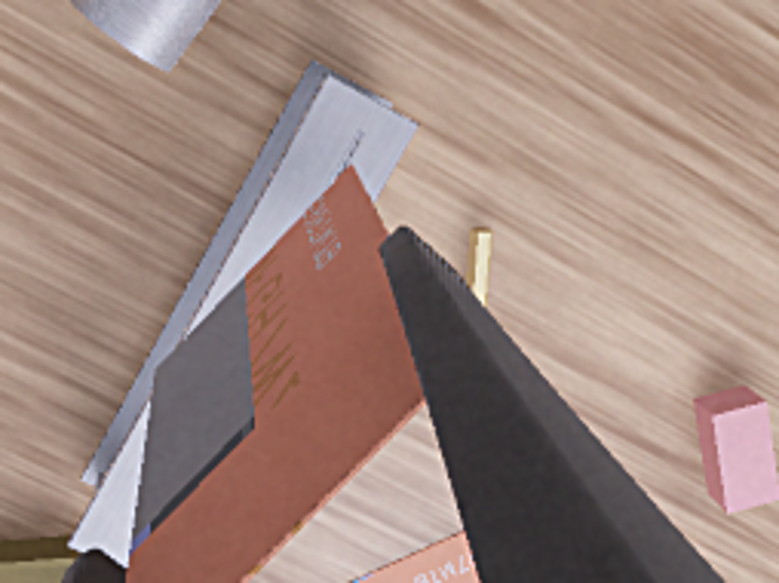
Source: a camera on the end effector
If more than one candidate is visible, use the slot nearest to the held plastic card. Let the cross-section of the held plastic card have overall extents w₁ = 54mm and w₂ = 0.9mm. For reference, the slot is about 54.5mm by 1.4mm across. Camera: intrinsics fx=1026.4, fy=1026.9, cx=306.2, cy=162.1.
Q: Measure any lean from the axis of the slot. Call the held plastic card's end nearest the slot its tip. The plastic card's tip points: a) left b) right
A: b

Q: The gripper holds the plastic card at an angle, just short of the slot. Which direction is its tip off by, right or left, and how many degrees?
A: Right, 2 degrees

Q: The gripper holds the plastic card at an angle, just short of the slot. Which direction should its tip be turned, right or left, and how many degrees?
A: Left, 2 degrees

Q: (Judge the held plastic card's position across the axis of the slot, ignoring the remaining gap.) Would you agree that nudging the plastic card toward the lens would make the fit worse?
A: Yes

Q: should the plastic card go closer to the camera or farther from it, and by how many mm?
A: farther from the camera, 14.3 mm

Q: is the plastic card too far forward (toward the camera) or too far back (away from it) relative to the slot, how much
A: too far forward, 14.3 mm

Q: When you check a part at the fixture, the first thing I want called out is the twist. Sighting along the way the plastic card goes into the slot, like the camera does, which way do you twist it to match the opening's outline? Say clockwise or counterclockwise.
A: counterclockwise

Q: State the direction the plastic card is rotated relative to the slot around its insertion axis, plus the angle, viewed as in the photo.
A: clockwise, 14°

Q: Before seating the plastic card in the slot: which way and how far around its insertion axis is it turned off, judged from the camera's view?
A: clockwise 14°

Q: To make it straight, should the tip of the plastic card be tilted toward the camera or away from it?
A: The tip should be tilted 2° away from the camera.

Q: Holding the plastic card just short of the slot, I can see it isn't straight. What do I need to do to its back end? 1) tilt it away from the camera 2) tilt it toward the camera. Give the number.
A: 2

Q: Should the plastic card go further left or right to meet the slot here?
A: right

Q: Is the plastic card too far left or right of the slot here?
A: left
